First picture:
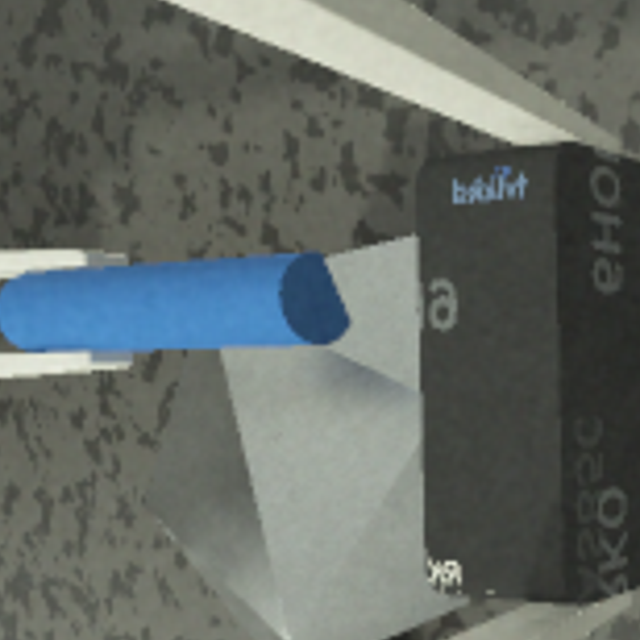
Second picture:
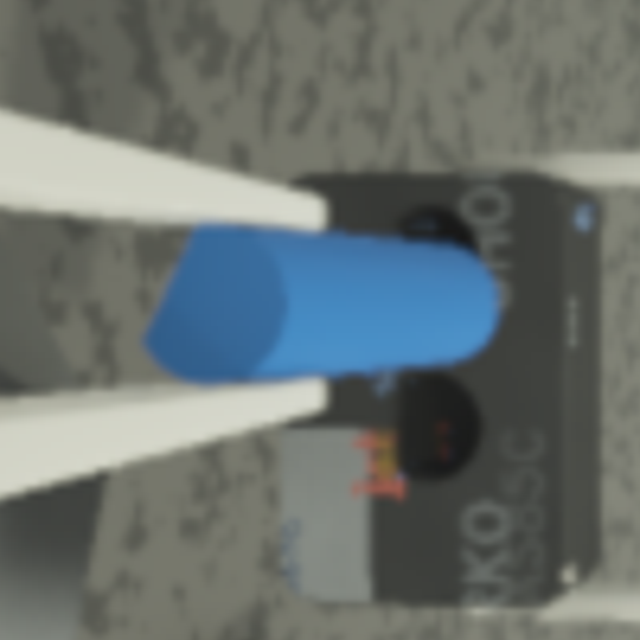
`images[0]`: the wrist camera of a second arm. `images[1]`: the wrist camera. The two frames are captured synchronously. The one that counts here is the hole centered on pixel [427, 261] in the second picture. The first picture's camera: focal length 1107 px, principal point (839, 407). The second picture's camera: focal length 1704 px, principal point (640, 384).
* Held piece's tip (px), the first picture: (318, 298)
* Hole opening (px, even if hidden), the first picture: (510, 256)
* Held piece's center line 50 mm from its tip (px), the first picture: (53, 312)
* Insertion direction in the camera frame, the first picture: [0.93, 0.00, -0.38]
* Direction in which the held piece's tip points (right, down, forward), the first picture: [0.93, 0.00, -0.38]
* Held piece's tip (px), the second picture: (441, 304)
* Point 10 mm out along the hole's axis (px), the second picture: (398, 258)
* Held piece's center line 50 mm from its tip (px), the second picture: (227, 303)
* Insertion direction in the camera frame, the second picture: [0.19, -0.05, 0.98]
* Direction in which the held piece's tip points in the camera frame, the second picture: [0.19, -0.05, 0.98]
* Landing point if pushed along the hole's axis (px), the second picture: (502, 304)
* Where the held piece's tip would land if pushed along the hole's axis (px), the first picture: (461, 291)

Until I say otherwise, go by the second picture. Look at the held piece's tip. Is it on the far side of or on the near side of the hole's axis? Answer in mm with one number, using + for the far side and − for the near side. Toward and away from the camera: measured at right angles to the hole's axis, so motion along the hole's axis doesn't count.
-9

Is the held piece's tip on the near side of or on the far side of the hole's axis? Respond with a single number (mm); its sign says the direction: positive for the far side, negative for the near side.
-9

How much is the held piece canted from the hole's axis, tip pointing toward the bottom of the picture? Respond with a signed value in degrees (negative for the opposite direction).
0

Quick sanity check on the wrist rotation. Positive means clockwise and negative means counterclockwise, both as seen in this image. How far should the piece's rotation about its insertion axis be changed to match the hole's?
-27°

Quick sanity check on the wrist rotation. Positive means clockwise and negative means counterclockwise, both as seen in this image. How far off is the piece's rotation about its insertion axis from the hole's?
27°

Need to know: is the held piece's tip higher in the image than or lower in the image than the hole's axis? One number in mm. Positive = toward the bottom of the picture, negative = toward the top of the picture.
4

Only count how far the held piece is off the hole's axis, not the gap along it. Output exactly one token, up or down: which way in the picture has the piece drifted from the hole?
down
